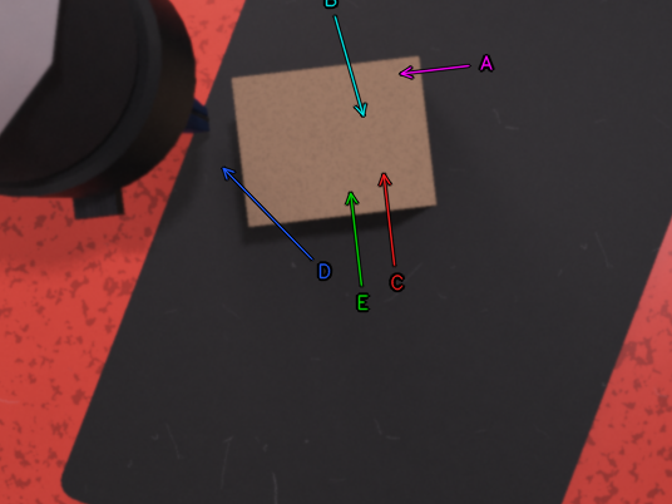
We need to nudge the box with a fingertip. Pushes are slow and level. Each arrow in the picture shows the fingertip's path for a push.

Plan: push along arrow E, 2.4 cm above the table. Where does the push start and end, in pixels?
From [361, 285] to [350, 193]

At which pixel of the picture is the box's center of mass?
[345, 148]

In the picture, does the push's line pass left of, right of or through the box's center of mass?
Through it

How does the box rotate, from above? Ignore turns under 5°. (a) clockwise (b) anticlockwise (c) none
c
